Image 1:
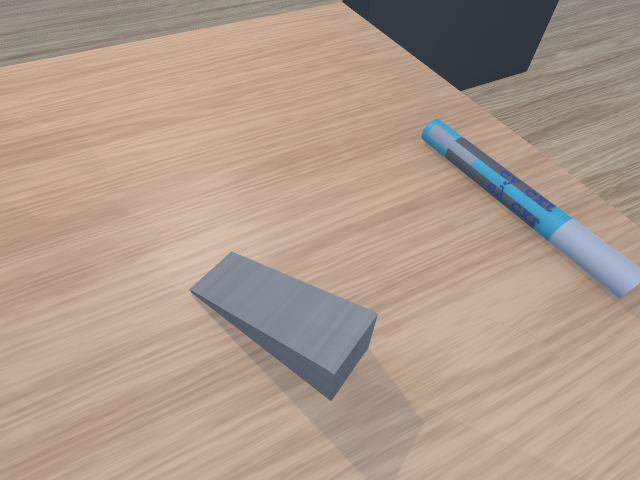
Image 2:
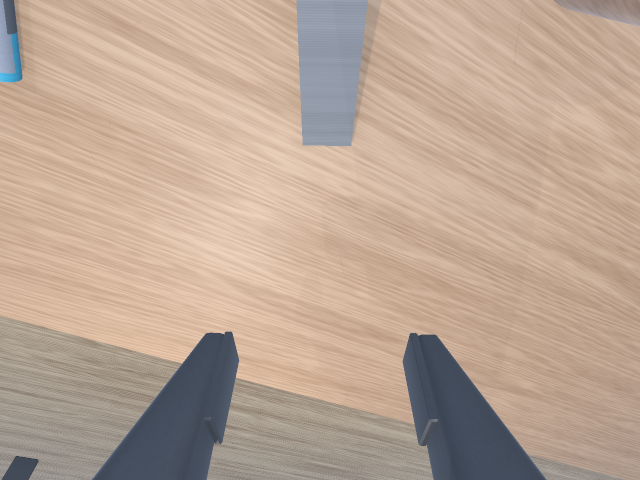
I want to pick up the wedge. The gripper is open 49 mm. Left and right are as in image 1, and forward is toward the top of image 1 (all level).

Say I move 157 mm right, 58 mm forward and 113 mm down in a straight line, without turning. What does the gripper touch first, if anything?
Nothing
